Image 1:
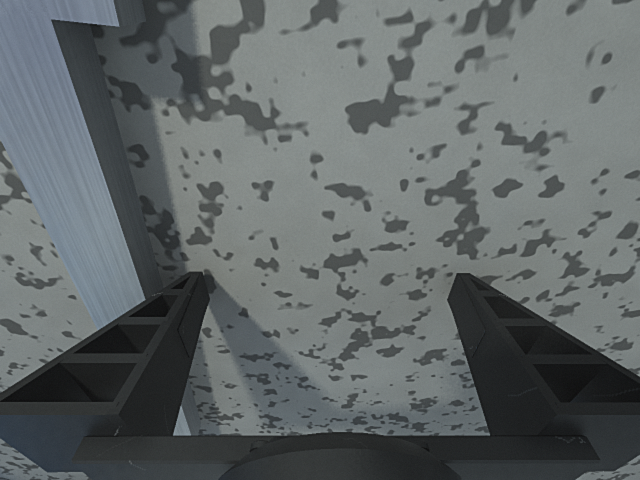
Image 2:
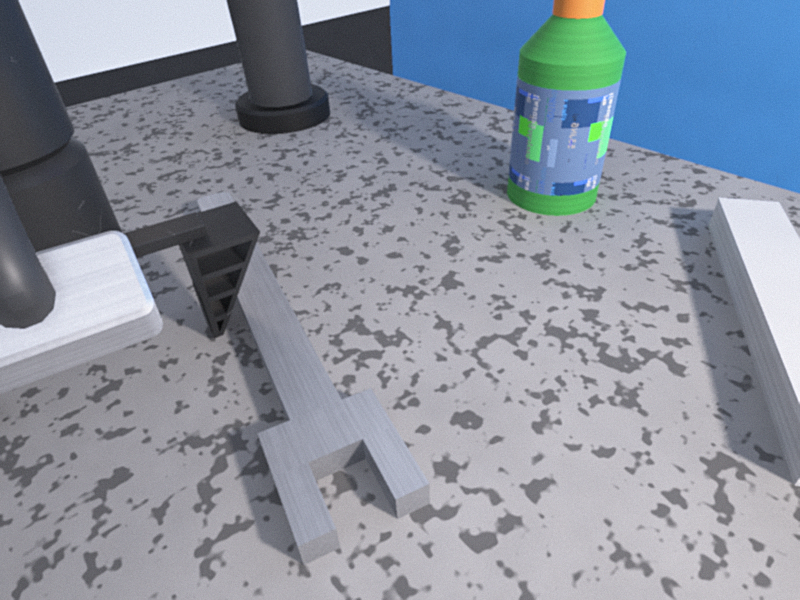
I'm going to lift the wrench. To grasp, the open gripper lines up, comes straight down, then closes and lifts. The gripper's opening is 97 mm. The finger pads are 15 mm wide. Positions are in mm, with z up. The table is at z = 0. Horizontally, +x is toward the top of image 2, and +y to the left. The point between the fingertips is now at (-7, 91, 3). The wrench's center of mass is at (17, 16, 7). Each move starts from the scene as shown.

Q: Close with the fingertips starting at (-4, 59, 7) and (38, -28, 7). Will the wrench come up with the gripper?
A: Yes

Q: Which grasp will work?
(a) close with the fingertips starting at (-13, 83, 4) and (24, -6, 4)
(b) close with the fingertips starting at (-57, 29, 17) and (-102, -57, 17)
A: (a)

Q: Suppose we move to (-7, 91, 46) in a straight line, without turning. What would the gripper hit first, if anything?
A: Nothing

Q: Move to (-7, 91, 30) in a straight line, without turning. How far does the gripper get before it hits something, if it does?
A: All the way

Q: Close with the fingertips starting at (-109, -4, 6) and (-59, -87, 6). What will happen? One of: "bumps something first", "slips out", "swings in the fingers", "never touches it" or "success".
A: swings in the fingers
